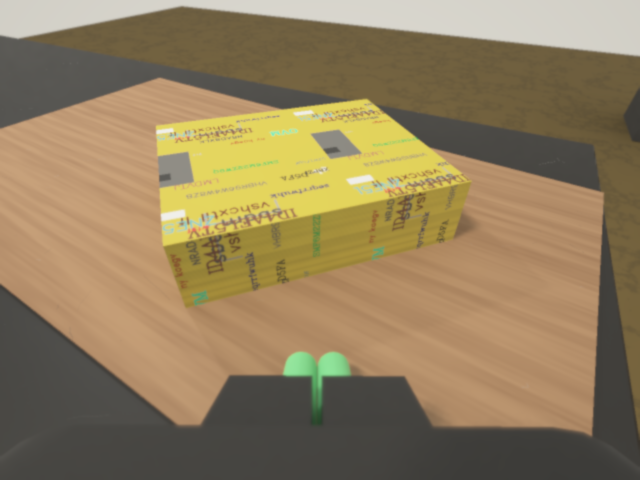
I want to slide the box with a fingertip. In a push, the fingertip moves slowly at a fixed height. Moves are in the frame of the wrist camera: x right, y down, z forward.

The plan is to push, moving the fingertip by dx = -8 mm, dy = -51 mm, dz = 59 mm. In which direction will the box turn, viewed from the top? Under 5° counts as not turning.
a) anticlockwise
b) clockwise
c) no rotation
c

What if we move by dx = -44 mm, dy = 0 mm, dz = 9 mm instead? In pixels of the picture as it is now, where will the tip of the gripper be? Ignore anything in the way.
[195, 364]

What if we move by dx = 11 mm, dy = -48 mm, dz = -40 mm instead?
[364, 226]

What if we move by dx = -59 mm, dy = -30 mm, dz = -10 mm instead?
[127, 289]

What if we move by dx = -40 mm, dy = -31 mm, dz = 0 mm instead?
[198, 281]

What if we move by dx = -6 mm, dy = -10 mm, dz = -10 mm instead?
[297, 351]

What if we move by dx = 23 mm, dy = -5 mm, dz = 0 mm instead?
[383, 357]
